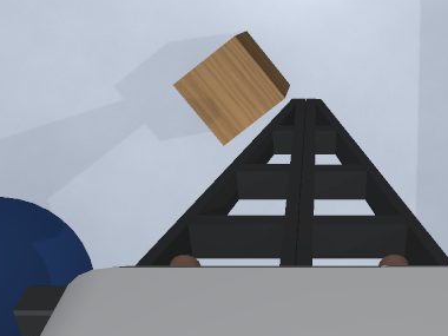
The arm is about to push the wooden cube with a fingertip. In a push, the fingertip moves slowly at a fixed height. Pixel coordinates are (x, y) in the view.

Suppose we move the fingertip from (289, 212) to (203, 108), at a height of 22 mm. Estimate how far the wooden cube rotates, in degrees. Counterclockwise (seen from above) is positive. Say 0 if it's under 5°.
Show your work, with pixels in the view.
In the view, it goes mostly up.
The center of mass is at (235, 84).
The push's line passes left of the center of mass.
Pushing up, left of the center of mass, turns it clockwise.
Answer: -39
